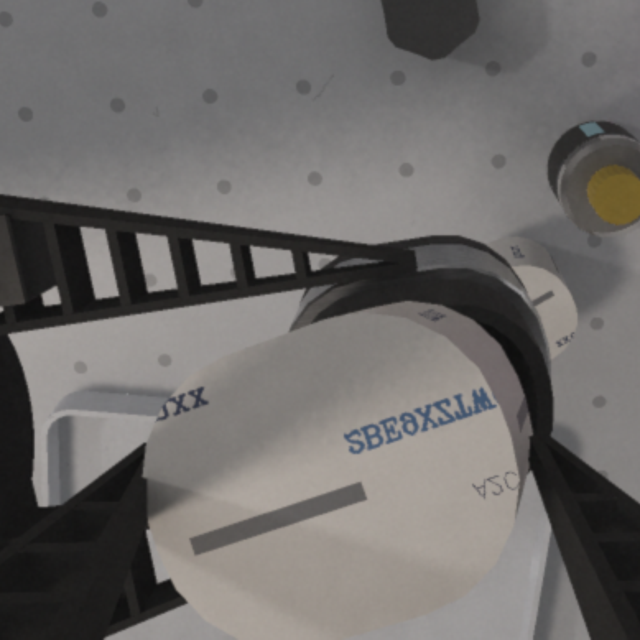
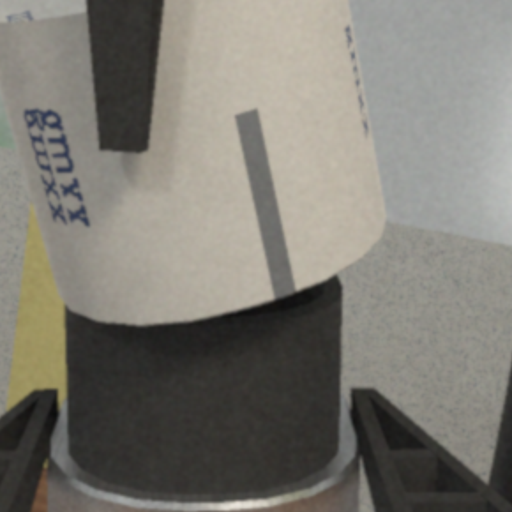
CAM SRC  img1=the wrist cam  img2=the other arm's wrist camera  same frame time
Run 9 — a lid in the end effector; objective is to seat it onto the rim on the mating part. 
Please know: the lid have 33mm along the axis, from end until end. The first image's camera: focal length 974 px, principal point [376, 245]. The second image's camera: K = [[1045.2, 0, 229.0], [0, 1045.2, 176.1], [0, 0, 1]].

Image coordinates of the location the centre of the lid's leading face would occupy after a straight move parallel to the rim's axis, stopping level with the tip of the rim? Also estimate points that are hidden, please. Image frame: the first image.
[376, 420]

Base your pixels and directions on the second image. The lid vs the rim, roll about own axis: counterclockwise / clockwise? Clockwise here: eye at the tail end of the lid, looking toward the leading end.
Counterclockwise

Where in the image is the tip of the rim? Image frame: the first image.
[417, 410]

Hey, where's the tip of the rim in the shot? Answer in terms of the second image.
[204, 272]

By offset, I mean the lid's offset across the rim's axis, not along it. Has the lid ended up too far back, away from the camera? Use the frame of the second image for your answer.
No

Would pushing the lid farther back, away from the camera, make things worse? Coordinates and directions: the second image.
No

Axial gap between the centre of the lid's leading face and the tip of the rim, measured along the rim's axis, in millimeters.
7.4 mm

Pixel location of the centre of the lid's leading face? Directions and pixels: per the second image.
[208, 230]

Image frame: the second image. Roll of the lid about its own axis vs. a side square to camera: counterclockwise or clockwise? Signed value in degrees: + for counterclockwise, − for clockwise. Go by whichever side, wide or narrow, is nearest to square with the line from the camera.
8

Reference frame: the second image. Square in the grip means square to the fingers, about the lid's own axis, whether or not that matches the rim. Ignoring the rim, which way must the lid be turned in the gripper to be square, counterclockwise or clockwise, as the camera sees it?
It must be turned clockwise in the gripper.

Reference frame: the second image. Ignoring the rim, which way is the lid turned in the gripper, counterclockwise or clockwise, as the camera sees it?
It's turned counterclockwise in the gripper.

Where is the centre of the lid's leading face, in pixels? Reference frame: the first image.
[375, 436]

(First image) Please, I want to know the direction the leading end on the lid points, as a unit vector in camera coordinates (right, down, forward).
[0.21, 0.01, 0.98]

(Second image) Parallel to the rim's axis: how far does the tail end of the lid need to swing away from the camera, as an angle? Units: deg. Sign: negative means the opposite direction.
9

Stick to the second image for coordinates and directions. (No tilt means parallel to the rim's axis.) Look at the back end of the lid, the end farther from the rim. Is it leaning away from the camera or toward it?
Toward it

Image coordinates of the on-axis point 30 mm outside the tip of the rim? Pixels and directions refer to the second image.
[203, 48]

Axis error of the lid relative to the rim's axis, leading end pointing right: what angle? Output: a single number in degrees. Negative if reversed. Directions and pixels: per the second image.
12

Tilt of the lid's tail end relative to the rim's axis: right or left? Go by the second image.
Left

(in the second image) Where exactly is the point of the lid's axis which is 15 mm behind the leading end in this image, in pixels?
[182, 118]

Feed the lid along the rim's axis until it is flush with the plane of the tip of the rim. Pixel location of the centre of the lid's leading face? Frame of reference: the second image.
[208, 286]

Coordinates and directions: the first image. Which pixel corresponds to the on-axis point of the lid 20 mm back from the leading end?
[346, 461]

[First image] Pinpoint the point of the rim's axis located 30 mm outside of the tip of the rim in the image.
[420, 483]

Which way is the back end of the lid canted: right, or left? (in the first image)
It's canted left.

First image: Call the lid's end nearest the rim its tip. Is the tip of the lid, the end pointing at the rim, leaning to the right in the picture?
Yes

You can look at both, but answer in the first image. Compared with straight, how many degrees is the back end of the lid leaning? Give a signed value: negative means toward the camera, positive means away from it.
-11°

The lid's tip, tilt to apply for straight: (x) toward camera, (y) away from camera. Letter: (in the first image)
x
